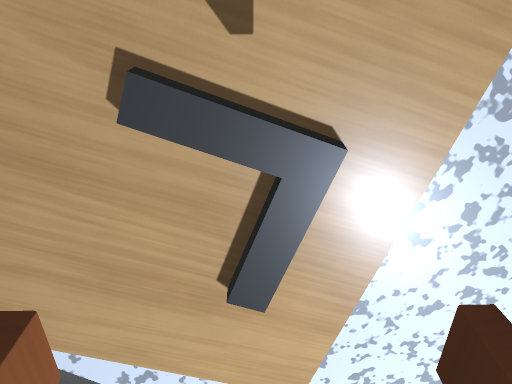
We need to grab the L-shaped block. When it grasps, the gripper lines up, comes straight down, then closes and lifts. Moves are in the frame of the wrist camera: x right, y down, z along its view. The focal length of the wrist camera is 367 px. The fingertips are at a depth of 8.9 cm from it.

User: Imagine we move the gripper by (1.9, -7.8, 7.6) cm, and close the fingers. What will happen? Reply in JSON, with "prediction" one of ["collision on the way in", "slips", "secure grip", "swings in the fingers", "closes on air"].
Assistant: {"prediction": "collision on the way in"}

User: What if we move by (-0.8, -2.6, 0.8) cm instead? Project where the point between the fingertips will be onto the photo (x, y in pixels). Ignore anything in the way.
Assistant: (221, 233)

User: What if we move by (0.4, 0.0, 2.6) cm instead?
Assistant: (265, 309)

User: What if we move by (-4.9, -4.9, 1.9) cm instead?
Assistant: (84, 150)

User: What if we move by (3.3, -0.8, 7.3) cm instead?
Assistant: (327, 256)
